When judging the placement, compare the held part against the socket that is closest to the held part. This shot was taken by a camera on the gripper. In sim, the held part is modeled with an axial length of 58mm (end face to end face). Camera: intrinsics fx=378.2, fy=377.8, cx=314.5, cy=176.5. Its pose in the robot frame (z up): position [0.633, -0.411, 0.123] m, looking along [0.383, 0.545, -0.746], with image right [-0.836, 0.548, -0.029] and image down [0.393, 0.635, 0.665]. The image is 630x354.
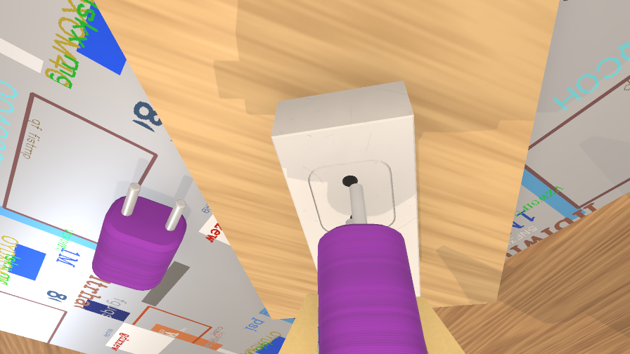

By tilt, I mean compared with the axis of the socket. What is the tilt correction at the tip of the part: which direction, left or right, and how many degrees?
Right, 1.6°
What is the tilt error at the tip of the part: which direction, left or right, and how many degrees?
Left, 1.6°
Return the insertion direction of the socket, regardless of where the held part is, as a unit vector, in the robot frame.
[0.00, 0.00, -1.00]
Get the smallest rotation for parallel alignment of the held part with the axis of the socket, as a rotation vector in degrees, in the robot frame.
[6, -1, 0]
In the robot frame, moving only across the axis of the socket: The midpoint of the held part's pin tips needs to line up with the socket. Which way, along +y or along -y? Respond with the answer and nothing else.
+y
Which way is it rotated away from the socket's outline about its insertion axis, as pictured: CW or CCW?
CW
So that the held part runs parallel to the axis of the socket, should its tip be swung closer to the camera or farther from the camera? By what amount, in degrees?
farther, 6.0 degrees
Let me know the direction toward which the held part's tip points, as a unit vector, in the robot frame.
[-0.02, -0.11, -0.99]
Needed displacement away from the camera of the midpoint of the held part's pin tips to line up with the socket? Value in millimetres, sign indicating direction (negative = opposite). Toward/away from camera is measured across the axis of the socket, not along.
4
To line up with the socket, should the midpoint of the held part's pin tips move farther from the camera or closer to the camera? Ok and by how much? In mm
farther, 4 mm
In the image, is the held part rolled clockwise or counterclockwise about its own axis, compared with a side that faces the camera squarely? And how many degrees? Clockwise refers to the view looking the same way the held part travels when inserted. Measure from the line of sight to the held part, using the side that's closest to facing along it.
clockwise, 8.1 degrees
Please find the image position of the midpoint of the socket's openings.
[353, 200]
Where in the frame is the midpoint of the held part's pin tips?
[353, 204]
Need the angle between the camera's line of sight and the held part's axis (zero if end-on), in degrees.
52.0 degrees
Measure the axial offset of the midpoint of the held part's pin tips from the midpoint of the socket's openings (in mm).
6 mm
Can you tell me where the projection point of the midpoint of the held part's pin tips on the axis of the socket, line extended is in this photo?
[354, 212]
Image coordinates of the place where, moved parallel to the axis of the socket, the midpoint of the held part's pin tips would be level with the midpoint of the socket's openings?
[352, 193]
